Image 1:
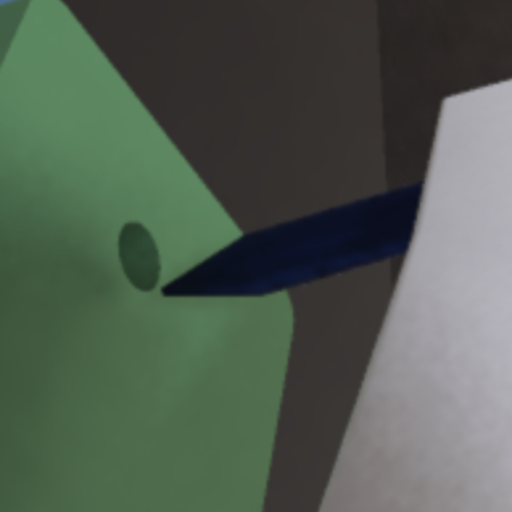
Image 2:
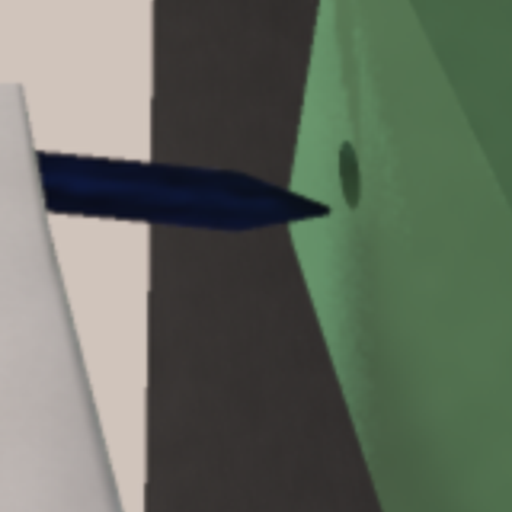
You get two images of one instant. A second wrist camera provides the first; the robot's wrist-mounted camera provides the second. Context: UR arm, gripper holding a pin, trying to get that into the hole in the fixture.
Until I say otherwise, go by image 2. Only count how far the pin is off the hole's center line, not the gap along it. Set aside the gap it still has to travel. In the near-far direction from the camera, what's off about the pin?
It's too near the camera.
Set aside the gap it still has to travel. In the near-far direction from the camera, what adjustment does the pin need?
Move it farther from the camera.
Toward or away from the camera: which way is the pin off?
Toward the camera
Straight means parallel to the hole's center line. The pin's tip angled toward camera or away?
toward
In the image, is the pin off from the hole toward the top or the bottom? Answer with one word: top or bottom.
bottom
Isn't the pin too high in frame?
No
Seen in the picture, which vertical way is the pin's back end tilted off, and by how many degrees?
Up, 8°
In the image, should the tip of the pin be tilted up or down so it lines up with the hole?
up
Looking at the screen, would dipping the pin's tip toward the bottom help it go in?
No
